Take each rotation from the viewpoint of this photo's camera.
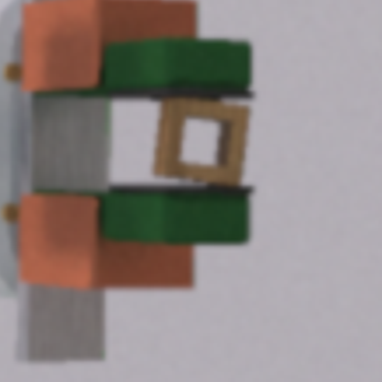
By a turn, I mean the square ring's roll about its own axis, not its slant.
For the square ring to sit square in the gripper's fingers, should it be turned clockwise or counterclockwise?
counterclockwise
